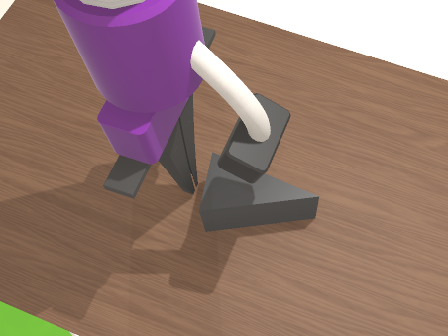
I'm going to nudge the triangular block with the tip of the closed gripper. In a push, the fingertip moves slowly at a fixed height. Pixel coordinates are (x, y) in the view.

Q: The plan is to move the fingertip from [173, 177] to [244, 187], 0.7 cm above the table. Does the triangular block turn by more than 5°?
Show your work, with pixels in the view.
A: In the view, it goes mostly right.
The center of mass is at [244, 197]. Projected to the push's height, it's at [245, 205].
The push's line passes above the center of mass.
Pushing right, above the center of mass, turns it clockwise.
Answer: Yes
